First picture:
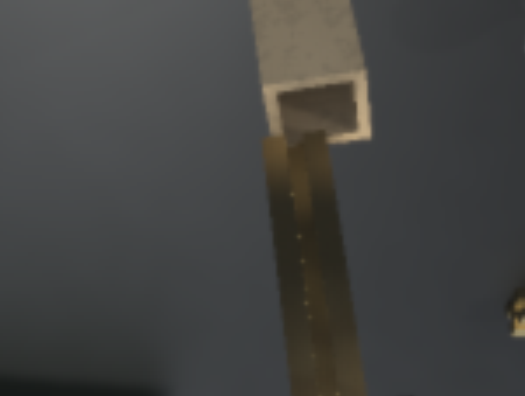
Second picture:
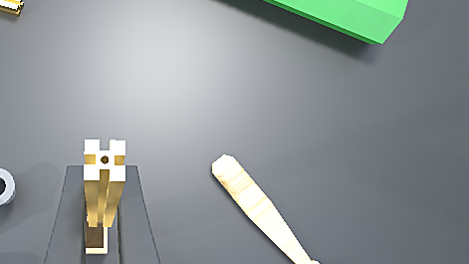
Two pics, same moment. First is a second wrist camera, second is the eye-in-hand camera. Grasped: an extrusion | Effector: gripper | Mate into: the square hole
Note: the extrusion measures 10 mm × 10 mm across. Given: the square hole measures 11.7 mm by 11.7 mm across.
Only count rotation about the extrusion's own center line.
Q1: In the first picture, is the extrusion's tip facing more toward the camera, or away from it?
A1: away
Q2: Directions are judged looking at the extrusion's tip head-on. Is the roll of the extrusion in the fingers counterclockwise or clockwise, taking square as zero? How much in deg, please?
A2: 0.8° counterclockwise
